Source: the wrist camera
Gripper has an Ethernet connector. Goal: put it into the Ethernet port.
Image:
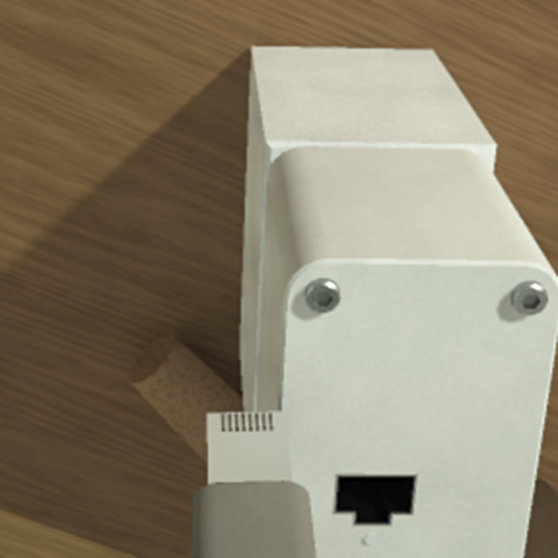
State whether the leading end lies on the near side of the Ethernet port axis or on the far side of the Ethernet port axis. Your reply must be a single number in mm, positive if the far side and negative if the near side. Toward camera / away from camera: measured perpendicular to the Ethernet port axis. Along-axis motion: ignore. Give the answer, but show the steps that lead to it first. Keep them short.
Leading end at x=246, y=427, Ethernet port at x=374, y=494
Gap along the axis ≈ 2.4 mm
Pushed straight in, it lands at x=245, y=417
Its miss has a component of 94.3 px to the near side
Scale that way ≈ 5.32 px/mm
Offset = 94.3 / 5.32 = 17.7 mm
So: -17.7
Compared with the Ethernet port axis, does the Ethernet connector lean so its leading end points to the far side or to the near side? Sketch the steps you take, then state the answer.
Leading end at x=246, y=427
20 mm back along its center line: x=252, y=540
If it were straight, that would be at x=252, y=522
The difference has a component of 18.4 px to the far side
At about 6.03 px/mm, that's 18.4 / 6.03 = 3.1 mm
Its rear end leans asin(3.1 / 20) = 9° that way, so its leading end points to the near side
So: near side
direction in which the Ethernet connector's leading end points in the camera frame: [-0.03, -0.48, 0.88]
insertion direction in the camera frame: [-0.03, -0.34, 0.94]
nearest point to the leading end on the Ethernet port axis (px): x=377, y=504
